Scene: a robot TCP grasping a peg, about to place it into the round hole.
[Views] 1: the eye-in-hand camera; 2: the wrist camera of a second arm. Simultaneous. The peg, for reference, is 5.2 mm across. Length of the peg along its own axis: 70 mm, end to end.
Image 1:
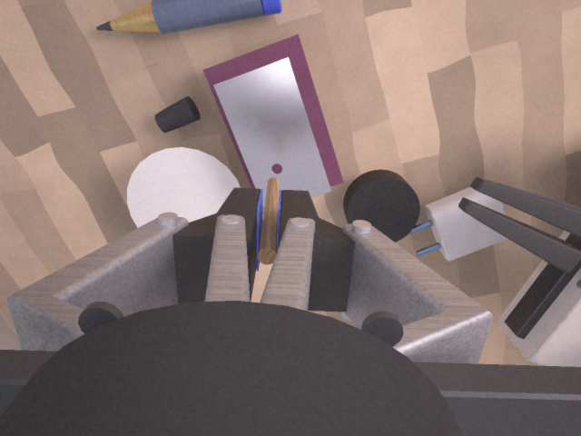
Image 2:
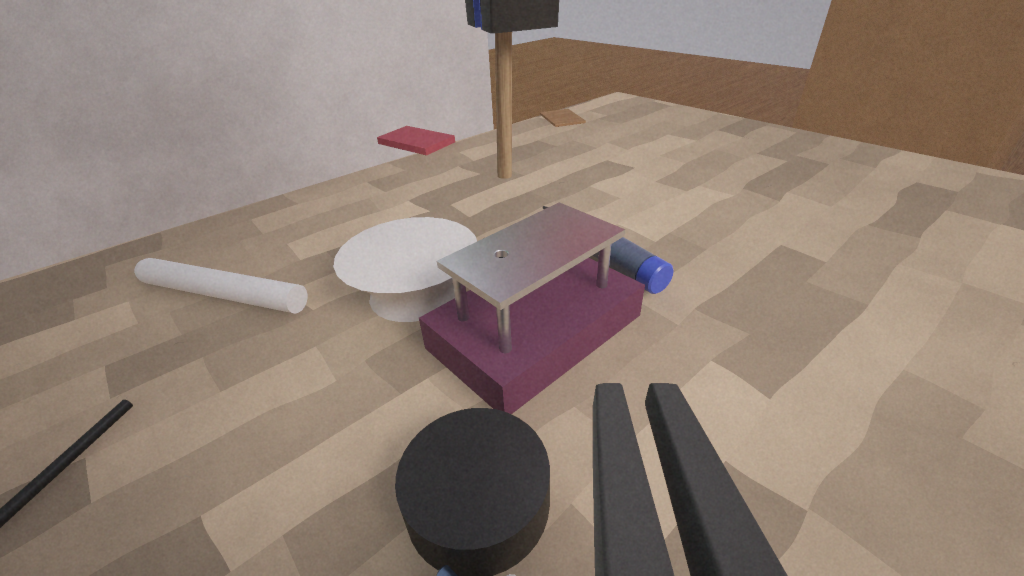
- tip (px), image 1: (273, 183)
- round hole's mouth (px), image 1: (277, 169)
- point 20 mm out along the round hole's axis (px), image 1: (275, 181)
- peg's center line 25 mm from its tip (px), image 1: (271, 201)
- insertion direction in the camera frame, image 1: [-0.01, -0.40, 0.92]
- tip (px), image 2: (504, 175)
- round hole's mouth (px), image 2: (501, 253)
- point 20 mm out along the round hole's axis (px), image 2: (498, 208)
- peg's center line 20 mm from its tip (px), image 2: (504, 119)
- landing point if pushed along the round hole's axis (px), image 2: (508, 251)
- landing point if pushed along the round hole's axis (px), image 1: (276, 162)
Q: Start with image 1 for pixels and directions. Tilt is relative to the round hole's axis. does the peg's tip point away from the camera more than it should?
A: yes
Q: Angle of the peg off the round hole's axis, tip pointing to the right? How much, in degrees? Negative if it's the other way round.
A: -1
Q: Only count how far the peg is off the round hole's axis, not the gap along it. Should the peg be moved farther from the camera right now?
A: Yes
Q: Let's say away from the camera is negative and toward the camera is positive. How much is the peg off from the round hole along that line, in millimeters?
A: +3.3 mm
